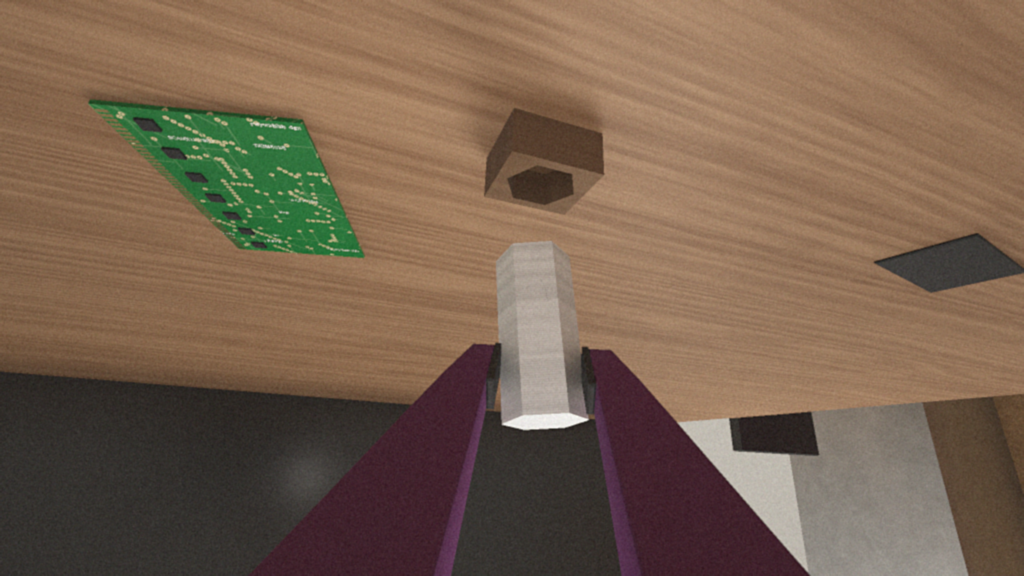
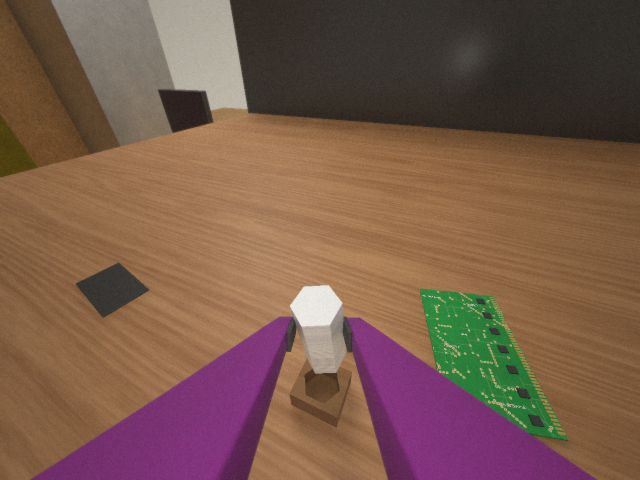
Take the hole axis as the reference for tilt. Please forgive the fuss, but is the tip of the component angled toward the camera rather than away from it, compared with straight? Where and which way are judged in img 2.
No

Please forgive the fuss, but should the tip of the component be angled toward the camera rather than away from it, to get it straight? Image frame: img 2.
Yes

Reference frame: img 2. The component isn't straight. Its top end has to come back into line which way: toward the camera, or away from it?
away

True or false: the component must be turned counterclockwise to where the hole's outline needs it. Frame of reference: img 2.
False

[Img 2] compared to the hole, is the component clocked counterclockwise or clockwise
counterclockwise

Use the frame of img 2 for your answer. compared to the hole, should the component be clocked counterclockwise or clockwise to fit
clockwise

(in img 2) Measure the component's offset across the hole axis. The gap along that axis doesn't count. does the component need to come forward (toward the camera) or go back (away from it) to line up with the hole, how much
forward, 4.6 mm

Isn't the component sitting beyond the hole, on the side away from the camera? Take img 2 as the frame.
Yes

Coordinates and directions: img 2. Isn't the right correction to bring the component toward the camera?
Yes

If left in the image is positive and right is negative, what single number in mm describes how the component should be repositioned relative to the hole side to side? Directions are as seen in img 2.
+2.2 mm

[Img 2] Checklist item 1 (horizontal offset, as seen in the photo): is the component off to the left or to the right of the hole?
Right

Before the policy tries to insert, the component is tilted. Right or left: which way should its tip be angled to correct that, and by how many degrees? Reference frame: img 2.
Left, 4.9 degrees
